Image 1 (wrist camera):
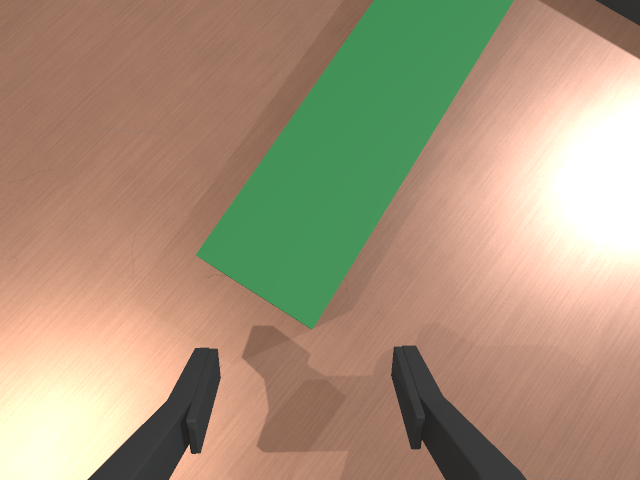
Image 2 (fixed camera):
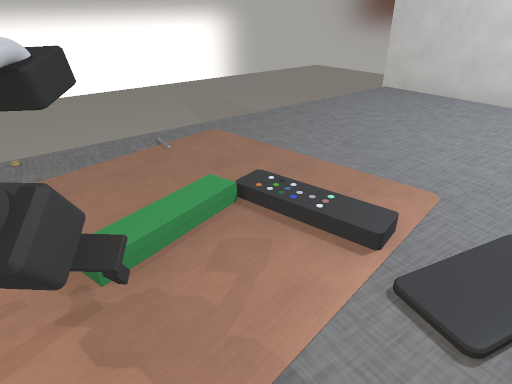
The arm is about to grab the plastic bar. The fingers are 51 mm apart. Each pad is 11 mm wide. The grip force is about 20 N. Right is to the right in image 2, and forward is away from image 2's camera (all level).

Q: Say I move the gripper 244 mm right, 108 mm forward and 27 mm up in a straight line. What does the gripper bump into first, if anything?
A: The plastic bar
